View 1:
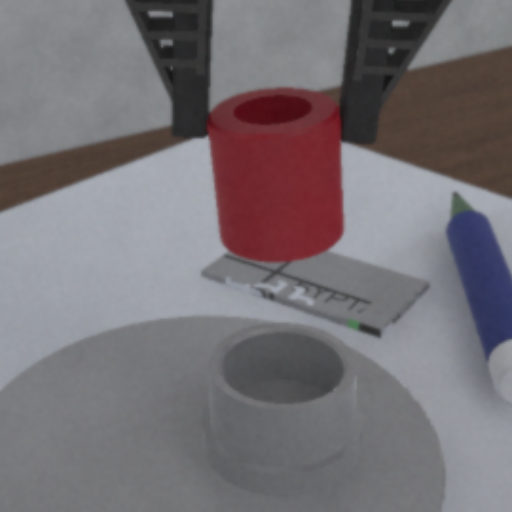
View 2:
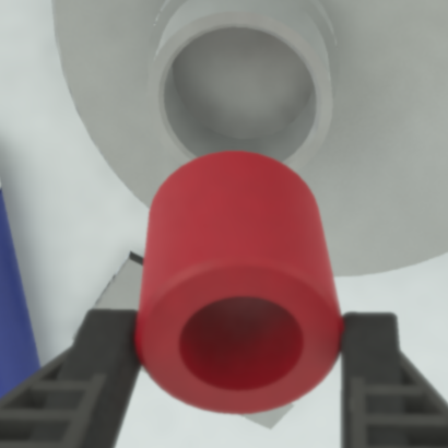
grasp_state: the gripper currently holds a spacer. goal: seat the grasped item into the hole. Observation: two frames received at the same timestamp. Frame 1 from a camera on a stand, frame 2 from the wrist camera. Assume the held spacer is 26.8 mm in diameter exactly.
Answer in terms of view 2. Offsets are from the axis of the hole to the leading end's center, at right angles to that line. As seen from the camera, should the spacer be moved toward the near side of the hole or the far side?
near

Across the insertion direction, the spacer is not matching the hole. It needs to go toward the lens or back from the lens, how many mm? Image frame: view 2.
Toward the lens, 6.8 mm.

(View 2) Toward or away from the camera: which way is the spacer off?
Away from the camera

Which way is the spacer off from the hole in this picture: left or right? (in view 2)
right

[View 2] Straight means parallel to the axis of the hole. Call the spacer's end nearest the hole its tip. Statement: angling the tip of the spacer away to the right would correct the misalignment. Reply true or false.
true

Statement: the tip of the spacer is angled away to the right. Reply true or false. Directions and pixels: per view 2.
false

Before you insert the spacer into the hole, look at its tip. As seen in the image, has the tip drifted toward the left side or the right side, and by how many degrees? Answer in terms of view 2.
The left side, 4 degrees
